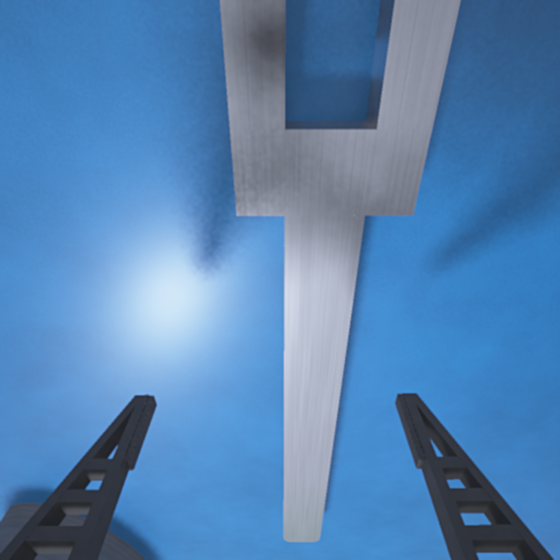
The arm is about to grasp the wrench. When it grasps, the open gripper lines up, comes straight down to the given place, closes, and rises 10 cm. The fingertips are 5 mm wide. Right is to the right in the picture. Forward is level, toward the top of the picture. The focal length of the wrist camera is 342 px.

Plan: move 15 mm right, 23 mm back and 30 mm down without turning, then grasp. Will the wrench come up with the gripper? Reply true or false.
true

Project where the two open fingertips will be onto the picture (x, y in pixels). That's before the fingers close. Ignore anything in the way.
(222, 376) and (400, 374)

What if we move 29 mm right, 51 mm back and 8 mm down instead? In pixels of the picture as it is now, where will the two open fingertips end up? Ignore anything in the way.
(256, 461) and (438, 461)
